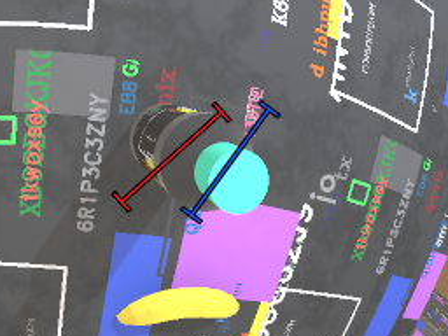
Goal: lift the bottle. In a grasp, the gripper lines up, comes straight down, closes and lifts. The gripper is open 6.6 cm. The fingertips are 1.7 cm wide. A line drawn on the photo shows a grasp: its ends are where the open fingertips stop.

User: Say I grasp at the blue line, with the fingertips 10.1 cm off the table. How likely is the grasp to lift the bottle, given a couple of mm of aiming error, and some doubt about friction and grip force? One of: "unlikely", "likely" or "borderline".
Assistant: likely
